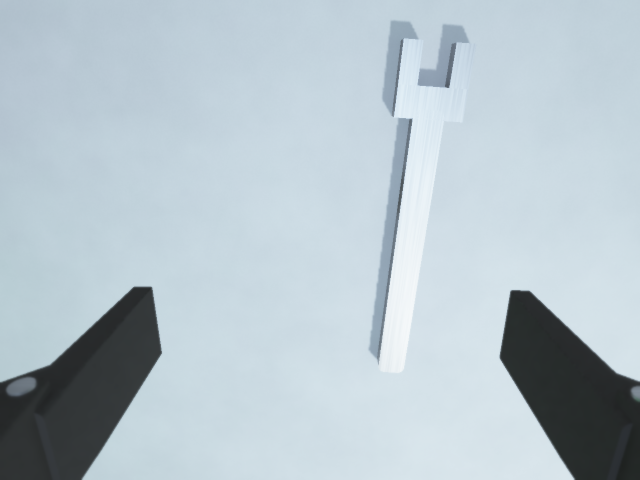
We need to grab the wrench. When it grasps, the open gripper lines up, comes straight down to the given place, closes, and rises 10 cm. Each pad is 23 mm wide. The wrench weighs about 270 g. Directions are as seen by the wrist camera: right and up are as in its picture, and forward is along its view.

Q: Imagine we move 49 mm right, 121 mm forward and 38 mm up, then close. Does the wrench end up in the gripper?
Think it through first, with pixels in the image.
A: Open fingertips: [321, 216] and [500, 217]
Their height above the table: 5 mm
Way in: clear.
The fingers overlap it by 4 mm from their tips.
Width at the pads: 17 mm
Once gripped, the pads press on it head-on.
Weight: about 270 g
Center of mass: [412, 211], 4 mm horizontally from the middle of where it's gripped
The pads can hold that.
Answer: Yes.

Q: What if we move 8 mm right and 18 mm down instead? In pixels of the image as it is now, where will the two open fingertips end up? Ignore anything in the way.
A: [184, 382] and [531, 387]

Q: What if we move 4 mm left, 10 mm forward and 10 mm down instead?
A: [156, 347] and [478, 352]

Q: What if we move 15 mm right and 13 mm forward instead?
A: [219, 313] and [534, 317]

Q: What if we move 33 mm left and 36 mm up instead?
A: [46, 198] and [392, 200]

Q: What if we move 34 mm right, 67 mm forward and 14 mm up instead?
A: [287, 262] and [516, 264]

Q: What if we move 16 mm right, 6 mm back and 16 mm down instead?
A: [204, 380] and [569, 386]

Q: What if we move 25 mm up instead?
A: [157, 236] and [504, 238]

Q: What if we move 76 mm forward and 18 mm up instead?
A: [217, 253] and [435, 254]
